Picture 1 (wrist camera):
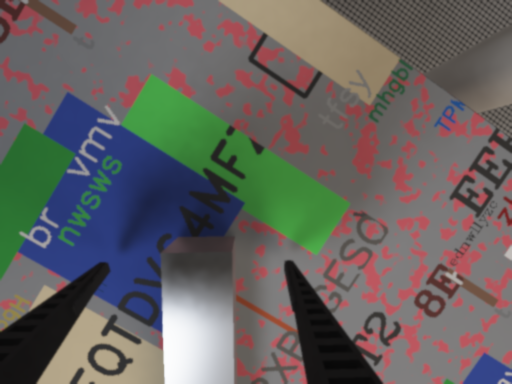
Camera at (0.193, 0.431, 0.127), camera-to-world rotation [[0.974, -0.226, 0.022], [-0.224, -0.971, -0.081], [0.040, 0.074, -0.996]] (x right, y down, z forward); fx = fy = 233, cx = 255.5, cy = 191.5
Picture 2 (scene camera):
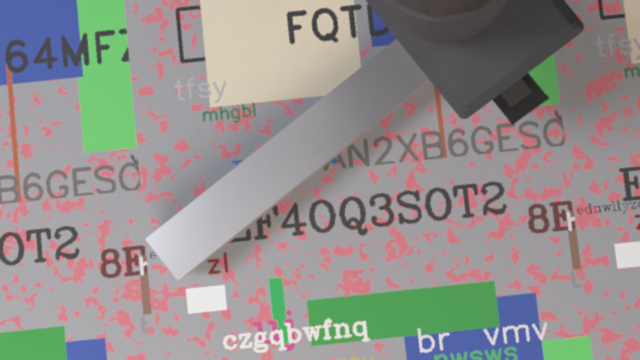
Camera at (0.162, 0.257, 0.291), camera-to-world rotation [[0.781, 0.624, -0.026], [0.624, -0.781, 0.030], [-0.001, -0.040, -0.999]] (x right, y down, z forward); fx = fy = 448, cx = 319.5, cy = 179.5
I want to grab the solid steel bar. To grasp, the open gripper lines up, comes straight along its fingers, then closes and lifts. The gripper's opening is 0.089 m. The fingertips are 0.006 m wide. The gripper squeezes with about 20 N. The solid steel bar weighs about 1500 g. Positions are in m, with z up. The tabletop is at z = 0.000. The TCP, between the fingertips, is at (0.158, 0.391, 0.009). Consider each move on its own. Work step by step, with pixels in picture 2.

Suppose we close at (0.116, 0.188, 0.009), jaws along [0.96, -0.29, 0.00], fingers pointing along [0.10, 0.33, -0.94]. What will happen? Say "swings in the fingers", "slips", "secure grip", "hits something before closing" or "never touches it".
Open fingertips: (155, 179) and (234, 296)
Their height above the table: 0.009 m
Way in: clear.
The fingers overlap it by 0.020 m from their tips.
Width at the pads: 0.031 m
Once gripped, the pads press on it about 5° from head-on.
Weight: about 1500 g
Center of mass: (320, 136)
That's more twist than the pads can resist.
Answer: swings in the fingers

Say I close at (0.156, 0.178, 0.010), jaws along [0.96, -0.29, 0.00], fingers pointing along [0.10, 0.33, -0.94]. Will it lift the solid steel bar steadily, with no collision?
Open fingertips: (194, 230) and (273, 350)
Their height above the table: 0.010 m
Way in: a finger hits the solid steel bar at (170, 236).
Answer: No
